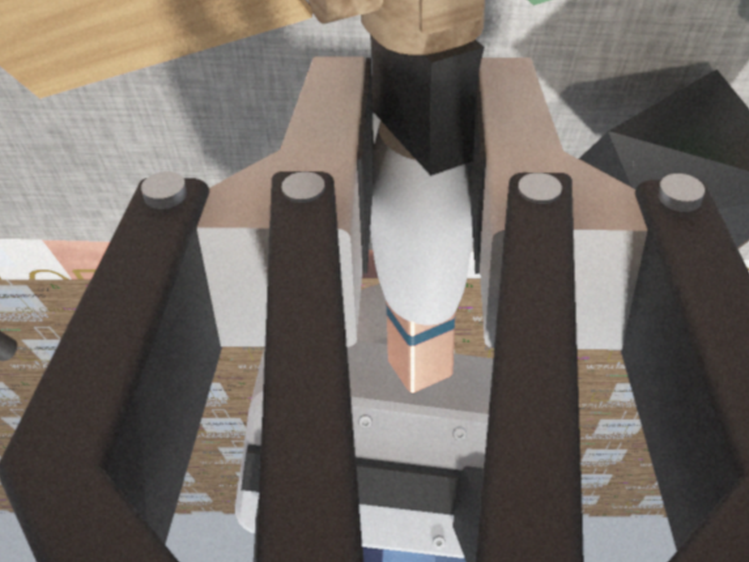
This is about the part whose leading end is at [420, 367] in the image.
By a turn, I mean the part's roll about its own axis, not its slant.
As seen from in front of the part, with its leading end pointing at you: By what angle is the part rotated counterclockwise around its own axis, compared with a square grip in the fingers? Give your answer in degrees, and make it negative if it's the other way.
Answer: -29
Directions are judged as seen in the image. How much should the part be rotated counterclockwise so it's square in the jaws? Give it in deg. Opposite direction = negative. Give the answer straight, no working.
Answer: -29
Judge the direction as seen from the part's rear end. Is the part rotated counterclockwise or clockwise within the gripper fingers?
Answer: counterclockwise
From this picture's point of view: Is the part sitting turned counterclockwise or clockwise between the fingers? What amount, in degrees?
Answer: 29° counterclockwise
